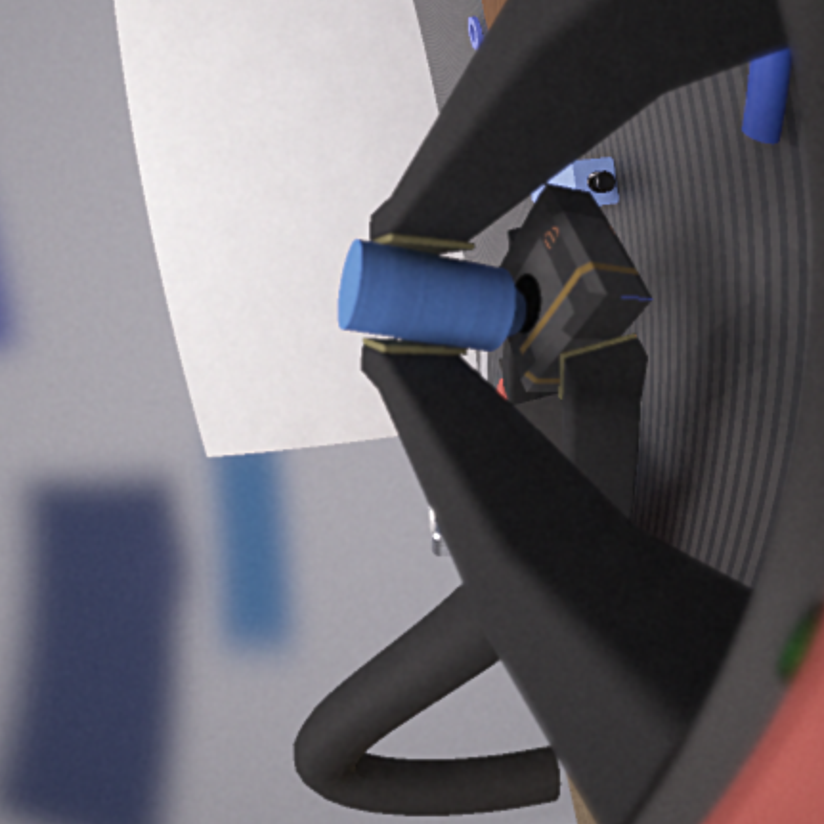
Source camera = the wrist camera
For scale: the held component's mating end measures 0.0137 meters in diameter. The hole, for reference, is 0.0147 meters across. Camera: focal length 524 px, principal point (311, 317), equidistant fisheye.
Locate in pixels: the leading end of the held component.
(514, 313)
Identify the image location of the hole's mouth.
(525, 303)
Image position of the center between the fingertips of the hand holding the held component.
(403, 295)
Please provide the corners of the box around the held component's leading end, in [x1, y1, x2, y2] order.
[504, 293, 525, 334]
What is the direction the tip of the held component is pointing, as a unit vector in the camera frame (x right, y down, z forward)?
[0.98, 0.15, 0.15]
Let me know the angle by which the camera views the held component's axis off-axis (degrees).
60°
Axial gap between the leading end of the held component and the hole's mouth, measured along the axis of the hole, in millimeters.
2.9 mm
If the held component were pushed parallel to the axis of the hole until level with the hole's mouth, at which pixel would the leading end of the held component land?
(524, 314)
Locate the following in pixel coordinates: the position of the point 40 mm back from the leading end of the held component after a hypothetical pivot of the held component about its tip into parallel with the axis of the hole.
(354, 302)
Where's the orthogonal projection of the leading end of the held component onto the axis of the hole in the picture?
(515, 302)
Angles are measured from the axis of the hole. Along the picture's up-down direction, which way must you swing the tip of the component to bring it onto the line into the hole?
Upward
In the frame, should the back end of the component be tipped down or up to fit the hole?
down
